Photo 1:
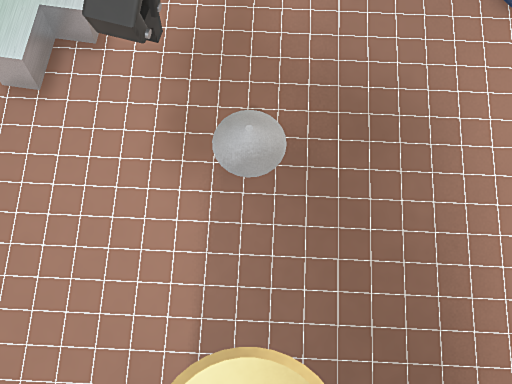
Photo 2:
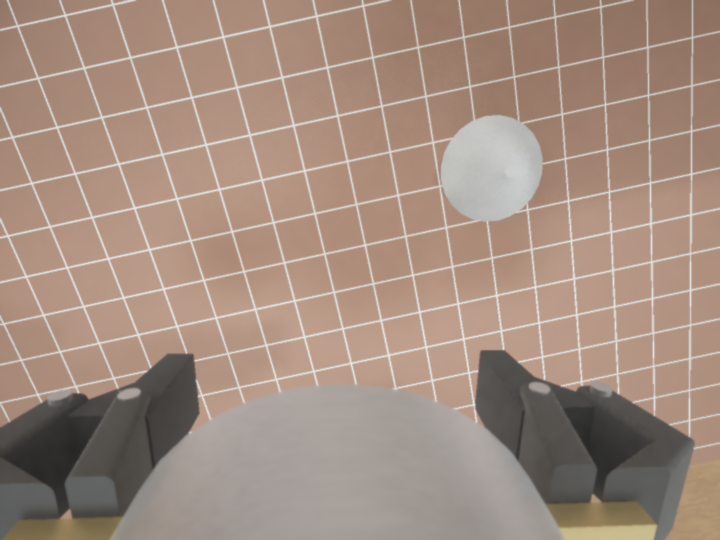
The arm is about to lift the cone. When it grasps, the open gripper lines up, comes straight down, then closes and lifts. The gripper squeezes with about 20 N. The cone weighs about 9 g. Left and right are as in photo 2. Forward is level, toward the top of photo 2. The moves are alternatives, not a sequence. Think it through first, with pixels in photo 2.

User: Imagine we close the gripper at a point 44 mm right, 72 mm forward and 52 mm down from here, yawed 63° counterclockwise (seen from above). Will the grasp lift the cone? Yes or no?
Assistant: Open fingertips: (399, 235) and (512, 29)
Their height above the table: 10 mm
Way in: clear.
Between the pads: nothing. They close 1 mm short of it.
Answer: No

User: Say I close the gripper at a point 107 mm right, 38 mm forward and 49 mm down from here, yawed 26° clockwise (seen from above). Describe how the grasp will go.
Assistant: Open fingertips: (516, 180) and (682, 273)
Their height above the table: 13 mm
Way in: a finger hits the cone at (512, 166).
Answer: A finger hits the cone on the way in.

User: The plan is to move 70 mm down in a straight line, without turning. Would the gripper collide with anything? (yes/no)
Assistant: Path of the gripper's tip: (339, 382) to (339, 303)
Height above the table: 61 mm to -8 mm
After 62 mm, a finger hits the table at (431, 328).
Answer: yes
